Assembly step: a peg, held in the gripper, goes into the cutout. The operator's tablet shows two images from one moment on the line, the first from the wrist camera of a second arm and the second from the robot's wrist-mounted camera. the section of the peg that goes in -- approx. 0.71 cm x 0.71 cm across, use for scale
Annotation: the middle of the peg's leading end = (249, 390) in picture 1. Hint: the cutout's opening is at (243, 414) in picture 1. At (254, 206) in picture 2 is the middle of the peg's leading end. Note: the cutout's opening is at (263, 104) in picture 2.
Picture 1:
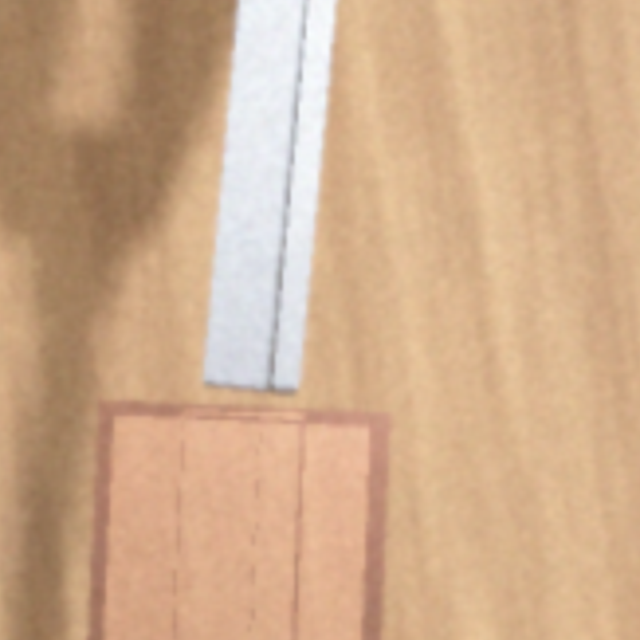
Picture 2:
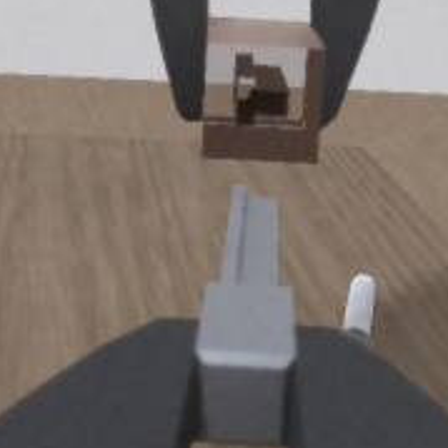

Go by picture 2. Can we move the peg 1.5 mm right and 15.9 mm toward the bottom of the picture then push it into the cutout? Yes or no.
No. That move goes the wrong way. Tilt the peg's tail end 3° right, pivoting on its tip. Shift the peg 1.5 mm right and 15.9 mm toward the top of the picture. Then slide it straight in.
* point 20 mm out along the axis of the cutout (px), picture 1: (256, 121)
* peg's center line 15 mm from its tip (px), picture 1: (268, 193)
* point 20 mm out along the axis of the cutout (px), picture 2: (268, 129)
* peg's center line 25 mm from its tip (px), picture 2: (251, 252)
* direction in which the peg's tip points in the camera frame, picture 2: [0.01, -0.20, 0.98]
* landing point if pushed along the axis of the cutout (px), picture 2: (253, 202)
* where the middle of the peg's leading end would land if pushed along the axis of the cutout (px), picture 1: (248, 426)

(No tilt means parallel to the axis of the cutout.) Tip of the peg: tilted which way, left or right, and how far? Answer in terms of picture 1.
3° to the left
